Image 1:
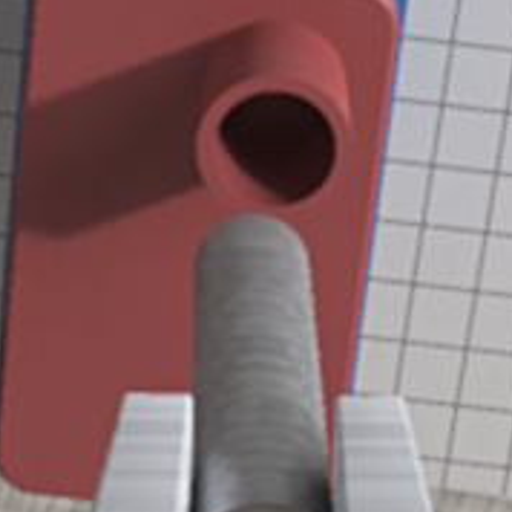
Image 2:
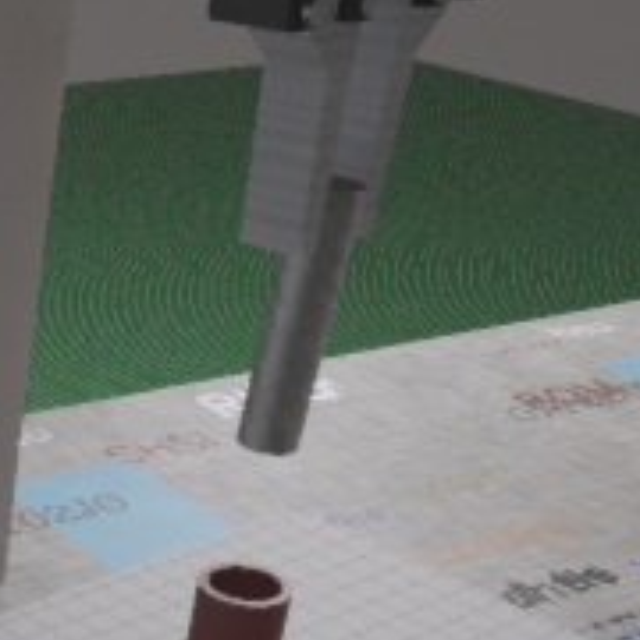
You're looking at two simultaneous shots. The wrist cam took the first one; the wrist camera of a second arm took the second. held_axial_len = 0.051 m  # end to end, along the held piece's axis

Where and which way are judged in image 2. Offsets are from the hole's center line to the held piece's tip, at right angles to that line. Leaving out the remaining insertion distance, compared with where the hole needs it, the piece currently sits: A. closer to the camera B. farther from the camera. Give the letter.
A
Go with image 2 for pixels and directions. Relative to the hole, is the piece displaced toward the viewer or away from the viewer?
Toward the viewer
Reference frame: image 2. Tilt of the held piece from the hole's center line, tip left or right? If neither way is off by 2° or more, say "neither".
Left
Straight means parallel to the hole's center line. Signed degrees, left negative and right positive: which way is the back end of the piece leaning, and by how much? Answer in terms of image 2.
+3°
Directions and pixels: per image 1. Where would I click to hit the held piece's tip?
x=251, y=266
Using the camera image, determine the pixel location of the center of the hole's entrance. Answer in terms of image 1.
x=274, y=149
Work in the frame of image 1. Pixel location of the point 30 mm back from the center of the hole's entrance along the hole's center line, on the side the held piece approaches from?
x=274, y=254
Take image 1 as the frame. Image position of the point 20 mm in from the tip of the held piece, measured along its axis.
x=255, y=364
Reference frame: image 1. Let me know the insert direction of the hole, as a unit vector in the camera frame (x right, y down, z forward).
[-0.01, -0.25, 0.97]
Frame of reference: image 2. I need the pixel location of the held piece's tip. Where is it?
x=266, y=442
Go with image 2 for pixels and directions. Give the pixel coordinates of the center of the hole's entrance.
x=245, y=583
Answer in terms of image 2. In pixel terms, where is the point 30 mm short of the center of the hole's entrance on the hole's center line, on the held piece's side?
x=271, y=453
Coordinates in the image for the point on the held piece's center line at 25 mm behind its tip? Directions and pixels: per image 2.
x=297, y=321
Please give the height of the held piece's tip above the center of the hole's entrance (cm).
3.29
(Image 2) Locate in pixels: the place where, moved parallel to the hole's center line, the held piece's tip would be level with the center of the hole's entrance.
x=238, y=587
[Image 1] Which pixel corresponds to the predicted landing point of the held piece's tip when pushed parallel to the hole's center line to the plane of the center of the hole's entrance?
x=254, y=148
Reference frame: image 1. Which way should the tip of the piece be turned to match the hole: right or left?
Right
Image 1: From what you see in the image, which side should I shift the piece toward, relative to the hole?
The right
